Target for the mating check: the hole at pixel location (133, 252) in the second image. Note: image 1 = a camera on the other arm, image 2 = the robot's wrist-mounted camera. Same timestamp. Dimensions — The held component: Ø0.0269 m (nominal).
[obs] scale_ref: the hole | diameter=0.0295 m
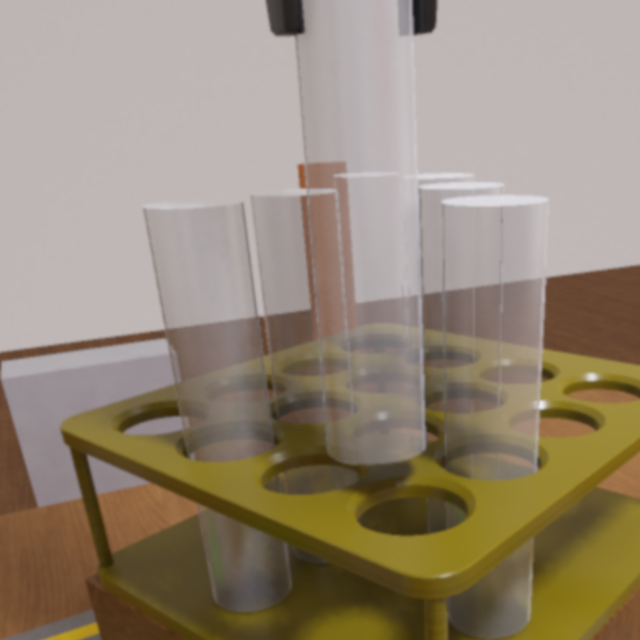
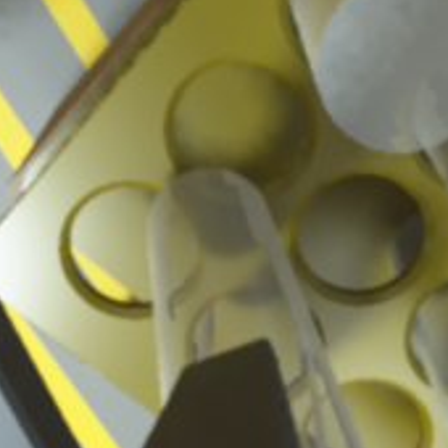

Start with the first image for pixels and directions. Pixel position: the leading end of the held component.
(376,451)
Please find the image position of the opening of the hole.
(411,503)
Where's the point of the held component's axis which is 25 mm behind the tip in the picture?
(371,361)
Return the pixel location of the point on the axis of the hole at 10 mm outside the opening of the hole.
(410,468)
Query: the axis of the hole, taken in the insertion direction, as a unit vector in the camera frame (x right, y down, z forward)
[0.03, 0.90, 0.44]
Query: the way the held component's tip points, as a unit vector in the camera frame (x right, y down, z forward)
[0.03, 0.94, 0.35]
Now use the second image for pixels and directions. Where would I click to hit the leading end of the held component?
(208,226)
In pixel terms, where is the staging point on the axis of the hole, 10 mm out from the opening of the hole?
(129,267)
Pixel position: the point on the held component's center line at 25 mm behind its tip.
(218,267)
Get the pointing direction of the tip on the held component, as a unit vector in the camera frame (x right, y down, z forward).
[-0.14, -0.41, 0.90]
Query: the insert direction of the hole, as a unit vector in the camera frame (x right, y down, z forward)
[-0.05, -0.41, 0.91]
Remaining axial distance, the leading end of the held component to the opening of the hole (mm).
7 mm
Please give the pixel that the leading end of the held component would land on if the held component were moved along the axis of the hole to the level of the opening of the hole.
(209,216)
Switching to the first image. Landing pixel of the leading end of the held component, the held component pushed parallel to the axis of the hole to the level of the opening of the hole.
(378,475)
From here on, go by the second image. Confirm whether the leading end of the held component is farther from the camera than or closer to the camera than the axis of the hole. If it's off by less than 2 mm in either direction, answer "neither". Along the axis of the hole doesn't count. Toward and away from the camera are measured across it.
Closer
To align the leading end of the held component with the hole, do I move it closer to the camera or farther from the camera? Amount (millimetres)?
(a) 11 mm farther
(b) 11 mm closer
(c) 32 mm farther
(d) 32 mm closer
a
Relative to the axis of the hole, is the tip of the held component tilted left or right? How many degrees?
5 degrees left
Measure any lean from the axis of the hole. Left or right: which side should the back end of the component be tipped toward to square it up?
Left
